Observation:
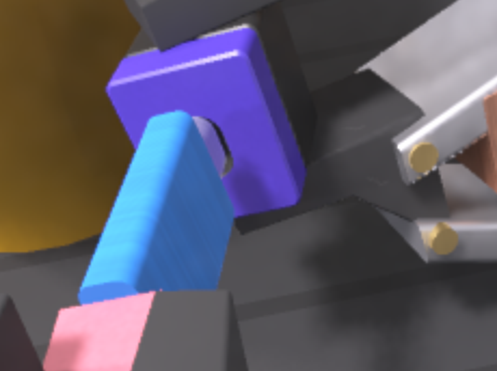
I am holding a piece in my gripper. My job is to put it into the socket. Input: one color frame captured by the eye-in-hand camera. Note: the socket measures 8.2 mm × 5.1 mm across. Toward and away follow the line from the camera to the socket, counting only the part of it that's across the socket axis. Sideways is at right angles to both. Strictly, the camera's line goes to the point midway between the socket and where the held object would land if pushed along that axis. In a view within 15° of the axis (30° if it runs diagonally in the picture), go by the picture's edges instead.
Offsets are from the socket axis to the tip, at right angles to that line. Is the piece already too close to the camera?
Yes
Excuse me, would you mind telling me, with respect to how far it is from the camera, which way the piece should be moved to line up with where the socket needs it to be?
Farther from the camera
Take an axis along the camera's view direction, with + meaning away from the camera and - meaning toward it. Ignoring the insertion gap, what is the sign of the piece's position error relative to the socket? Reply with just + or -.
-
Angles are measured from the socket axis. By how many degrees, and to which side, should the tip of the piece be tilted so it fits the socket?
2° to the right
